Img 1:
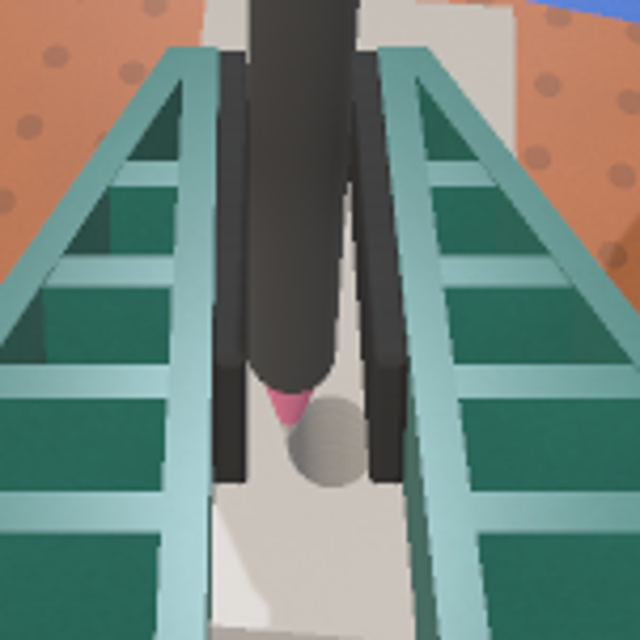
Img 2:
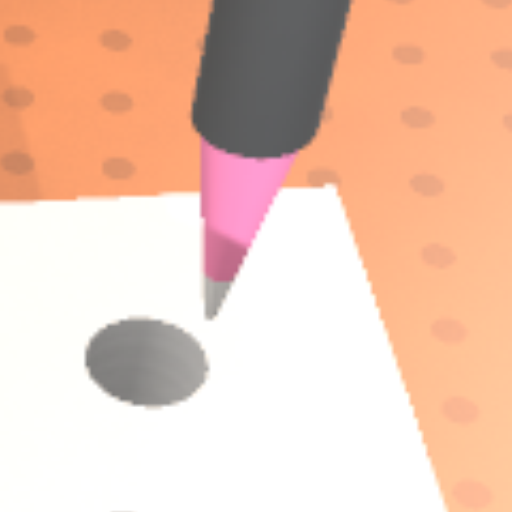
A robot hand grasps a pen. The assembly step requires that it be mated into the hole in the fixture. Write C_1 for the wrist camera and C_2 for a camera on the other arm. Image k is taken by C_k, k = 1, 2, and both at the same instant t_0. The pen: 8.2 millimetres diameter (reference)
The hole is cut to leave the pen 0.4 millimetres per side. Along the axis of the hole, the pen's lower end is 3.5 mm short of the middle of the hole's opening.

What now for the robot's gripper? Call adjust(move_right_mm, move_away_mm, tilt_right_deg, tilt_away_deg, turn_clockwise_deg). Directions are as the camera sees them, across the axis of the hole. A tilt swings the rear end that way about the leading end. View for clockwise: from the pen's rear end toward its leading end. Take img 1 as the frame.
adjust(4.2, 0.6, -2, 1, 0)
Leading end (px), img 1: (288, 431)
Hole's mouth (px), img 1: (331, 441)
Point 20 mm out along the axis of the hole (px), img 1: (331, 345)
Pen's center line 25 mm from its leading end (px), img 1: (292, 312)
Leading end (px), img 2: (210, 315)
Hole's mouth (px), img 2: (146, 361)
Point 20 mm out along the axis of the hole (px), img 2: (198, 147)
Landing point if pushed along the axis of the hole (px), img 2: (200, 349)
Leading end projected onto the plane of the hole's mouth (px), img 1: (288, 447)
